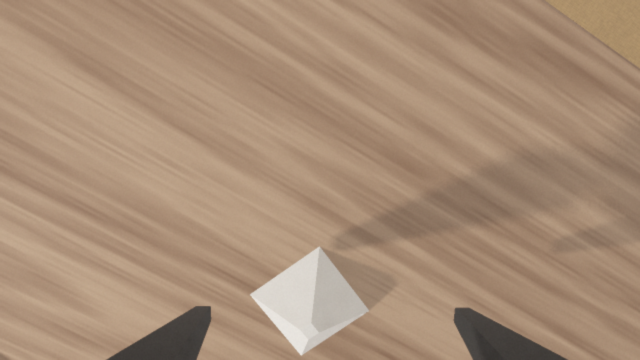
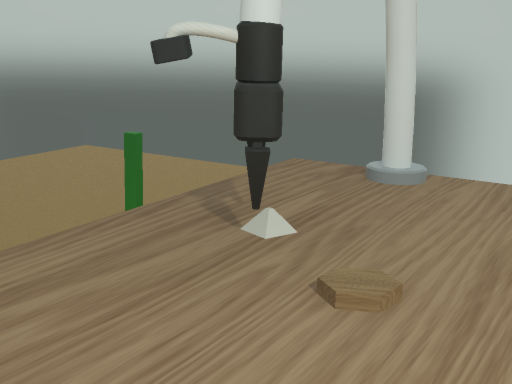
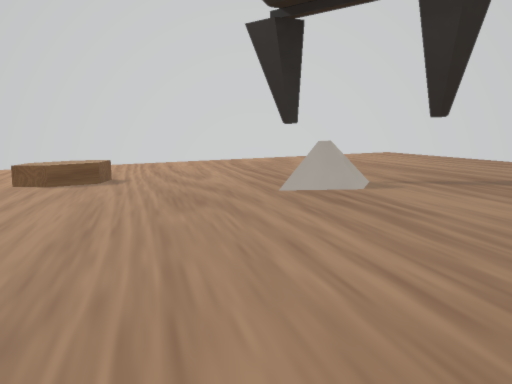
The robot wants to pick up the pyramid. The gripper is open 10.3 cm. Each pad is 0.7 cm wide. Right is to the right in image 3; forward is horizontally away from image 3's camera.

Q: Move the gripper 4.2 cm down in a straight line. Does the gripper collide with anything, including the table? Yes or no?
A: Yes
